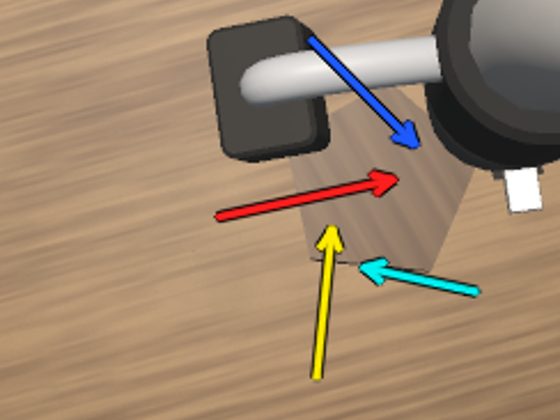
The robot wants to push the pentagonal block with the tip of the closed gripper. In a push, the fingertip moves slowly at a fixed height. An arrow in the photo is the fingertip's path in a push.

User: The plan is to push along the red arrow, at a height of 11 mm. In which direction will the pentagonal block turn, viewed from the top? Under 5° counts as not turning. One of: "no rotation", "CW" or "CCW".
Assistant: no rotation
